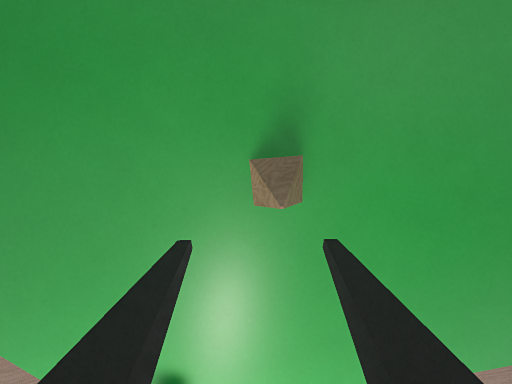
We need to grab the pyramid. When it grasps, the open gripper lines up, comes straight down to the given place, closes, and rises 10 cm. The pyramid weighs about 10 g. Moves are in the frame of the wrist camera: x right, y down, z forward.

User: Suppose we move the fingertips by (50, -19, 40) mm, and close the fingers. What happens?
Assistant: A finger hits the pyramid on the way in.

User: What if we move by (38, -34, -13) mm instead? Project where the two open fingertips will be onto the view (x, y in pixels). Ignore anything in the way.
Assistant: (275, 168) and (425, 166)

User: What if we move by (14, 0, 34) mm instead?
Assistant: (230, 231) and (330, 230)
